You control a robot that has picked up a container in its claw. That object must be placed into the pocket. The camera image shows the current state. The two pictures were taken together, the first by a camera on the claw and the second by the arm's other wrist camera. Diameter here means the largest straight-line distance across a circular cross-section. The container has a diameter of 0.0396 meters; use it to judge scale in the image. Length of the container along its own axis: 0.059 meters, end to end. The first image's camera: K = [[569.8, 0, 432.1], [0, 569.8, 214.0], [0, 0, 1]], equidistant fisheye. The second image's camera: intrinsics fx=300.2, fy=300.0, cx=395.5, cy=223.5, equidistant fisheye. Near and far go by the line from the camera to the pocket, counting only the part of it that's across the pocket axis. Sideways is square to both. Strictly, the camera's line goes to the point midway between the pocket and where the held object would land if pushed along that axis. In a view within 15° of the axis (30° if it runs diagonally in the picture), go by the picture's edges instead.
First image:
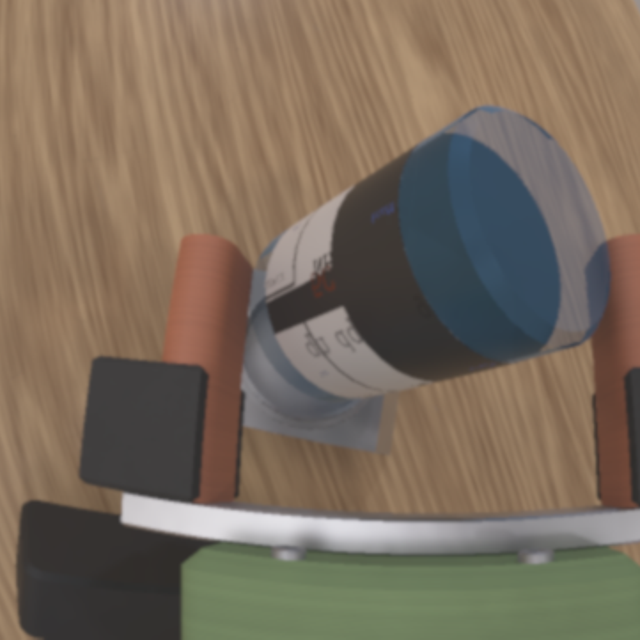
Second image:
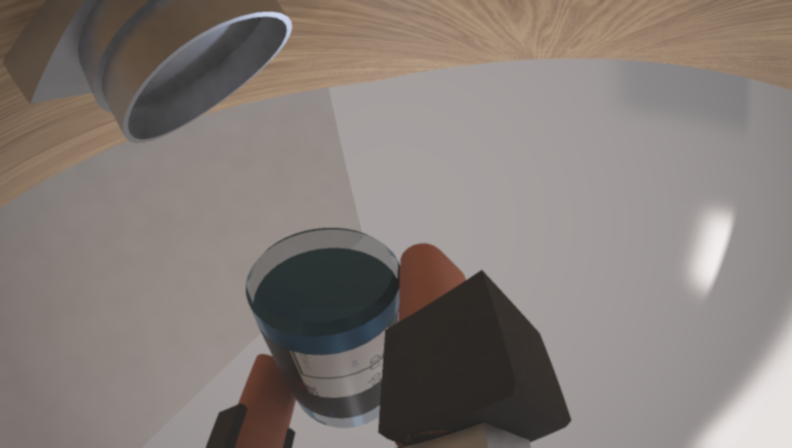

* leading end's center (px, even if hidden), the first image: (325, 313)
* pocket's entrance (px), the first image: (309, 346)
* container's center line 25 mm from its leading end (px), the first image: (400, 281)
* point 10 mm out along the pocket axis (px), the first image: (310, 340)
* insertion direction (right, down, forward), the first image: [-0.21, 0.41, 0.89]
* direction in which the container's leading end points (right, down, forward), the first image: [-0.69, 0.36, 0.63]
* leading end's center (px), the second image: (320, 266)
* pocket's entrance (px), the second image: (208, 80)
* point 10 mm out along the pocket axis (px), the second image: (230, 114)
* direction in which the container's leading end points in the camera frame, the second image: [0.02, -0.85, -0.53]
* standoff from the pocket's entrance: 52 mm
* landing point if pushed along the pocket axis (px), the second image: (194, 90)
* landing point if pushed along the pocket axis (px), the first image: (319, 354)
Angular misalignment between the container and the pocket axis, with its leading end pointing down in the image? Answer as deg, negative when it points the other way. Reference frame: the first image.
4
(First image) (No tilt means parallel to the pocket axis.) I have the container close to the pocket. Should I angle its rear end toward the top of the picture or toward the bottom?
Bottom
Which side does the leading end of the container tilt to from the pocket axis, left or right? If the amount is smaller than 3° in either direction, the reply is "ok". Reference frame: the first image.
left
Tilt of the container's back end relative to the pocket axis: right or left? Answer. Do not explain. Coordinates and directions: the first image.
right
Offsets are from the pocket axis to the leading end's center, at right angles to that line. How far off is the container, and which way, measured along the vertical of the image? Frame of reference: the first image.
2 mm toward the bottom
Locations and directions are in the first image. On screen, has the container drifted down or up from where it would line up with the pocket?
Down
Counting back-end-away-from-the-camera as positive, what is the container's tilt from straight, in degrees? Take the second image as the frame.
22 degrees
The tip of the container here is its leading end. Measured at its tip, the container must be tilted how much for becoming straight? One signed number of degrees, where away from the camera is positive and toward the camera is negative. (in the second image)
+22°
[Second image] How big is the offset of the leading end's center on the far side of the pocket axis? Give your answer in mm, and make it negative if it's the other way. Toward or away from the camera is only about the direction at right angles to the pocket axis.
0
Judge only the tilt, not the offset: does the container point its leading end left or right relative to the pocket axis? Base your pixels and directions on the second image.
right
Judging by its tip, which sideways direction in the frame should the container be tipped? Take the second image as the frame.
Left
